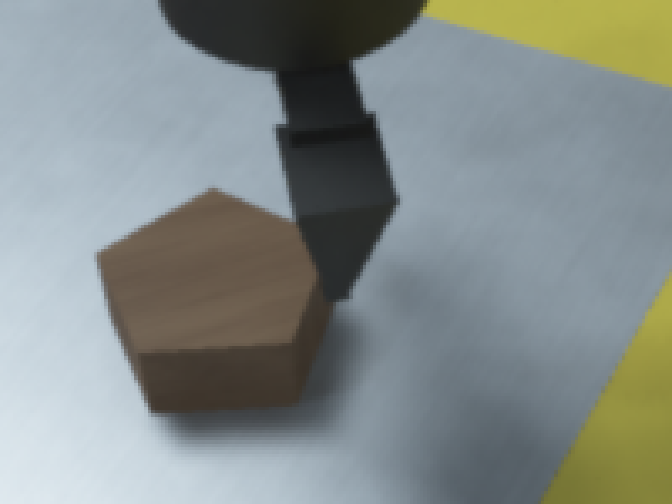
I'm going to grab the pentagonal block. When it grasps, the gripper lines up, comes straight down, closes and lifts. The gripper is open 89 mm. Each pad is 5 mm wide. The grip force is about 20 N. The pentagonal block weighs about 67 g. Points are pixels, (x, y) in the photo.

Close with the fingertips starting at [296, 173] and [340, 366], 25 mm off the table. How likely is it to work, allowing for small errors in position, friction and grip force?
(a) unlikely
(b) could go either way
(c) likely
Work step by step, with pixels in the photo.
Way in: clear.
The fingers overlap it by 5 mm from their tips.
They meet a corner or a slope.
That's too steep for friction to hold.
Answer: a
